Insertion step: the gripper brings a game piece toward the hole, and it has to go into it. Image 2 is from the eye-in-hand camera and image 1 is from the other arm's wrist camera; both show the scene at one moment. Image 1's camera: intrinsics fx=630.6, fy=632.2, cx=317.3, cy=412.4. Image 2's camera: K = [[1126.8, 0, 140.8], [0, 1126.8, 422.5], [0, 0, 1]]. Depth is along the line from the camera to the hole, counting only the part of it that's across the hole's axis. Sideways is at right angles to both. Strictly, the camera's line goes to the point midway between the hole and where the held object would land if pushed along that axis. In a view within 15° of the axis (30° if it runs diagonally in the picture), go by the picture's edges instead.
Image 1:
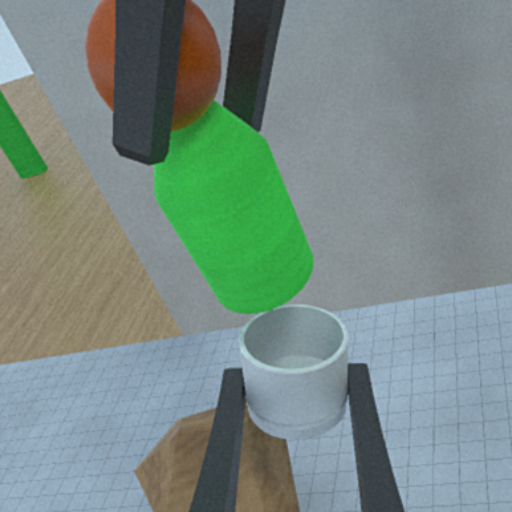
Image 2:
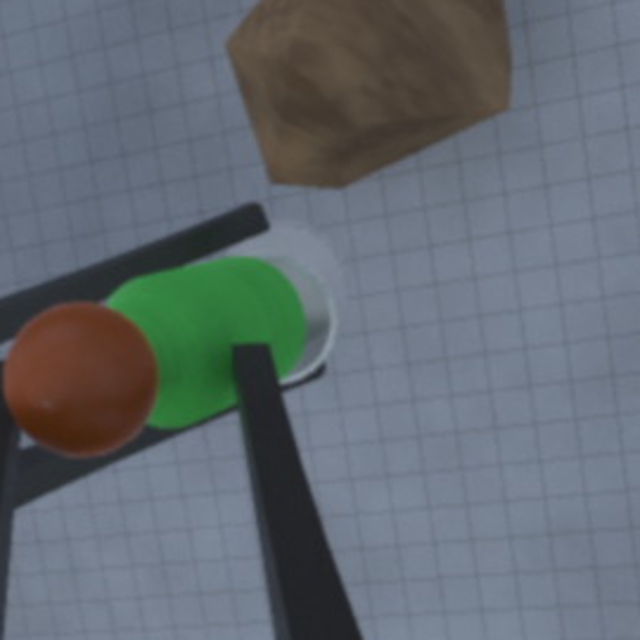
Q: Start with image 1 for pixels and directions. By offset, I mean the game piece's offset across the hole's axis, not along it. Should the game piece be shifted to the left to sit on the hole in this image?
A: No
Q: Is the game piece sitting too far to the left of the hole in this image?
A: Yes
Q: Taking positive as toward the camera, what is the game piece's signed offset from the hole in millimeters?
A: -1.4 mm
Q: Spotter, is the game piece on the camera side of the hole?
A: No
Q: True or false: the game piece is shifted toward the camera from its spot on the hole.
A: False
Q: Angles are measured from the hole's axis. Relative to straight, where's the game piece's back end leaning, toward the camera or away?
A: It's leaning toward the camera.
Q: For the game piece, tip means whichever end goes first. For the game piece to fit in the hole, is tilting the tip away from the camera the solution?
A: No
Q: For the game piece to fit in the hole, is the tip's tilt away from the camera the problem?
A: Yes
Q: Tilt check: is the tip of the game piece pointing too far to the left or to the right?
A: right
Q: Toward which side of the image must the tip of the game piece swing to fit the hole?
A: Left
